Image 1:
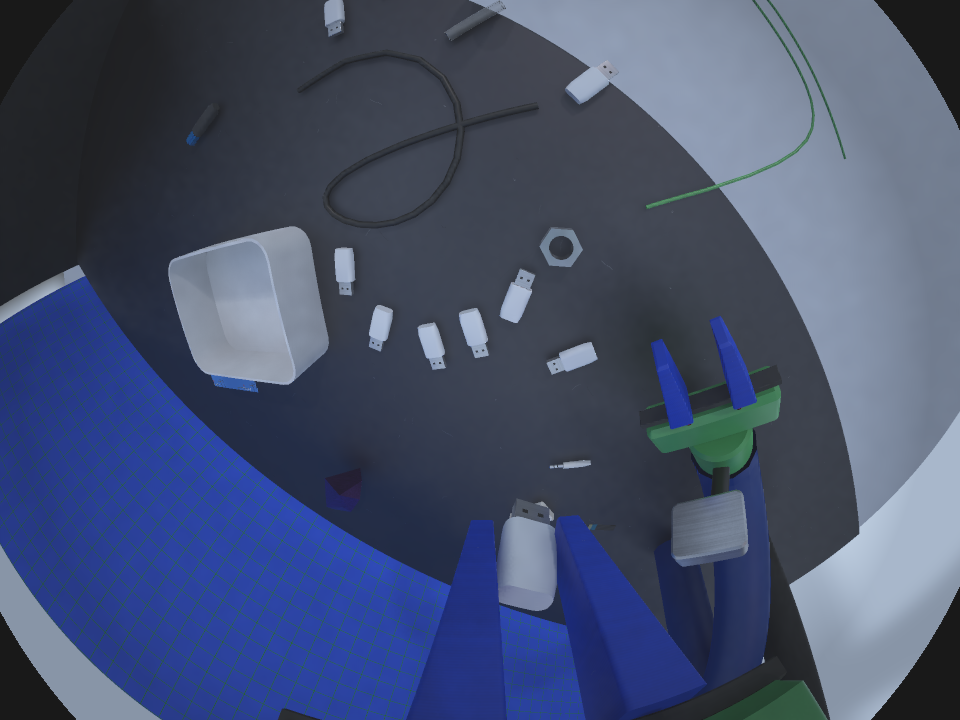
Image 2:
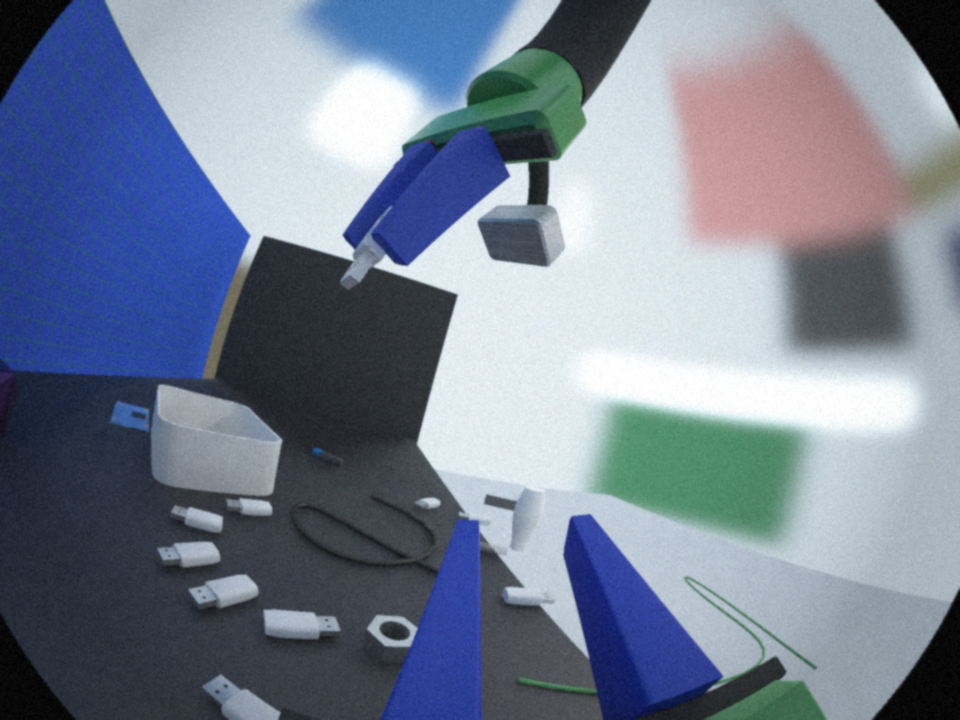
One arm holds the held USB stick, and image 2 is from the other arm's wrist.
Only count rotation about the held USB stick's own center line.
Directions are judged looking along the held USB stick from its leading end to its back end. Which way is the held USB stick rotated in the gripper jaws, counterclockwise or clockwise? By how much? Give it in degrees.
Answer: Counterclockwise, 17°
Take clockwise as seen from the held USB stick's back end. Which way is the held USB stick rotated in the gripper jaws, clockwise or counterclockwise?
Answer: Clockwise
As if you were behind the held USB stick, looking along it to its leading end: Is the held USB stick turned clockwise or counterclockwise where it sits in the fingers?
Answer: Clockwise
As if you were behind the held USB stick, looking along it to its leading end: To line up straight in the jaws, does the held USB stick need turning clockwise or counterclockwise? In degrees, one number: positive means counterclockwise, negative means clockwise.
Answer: 17
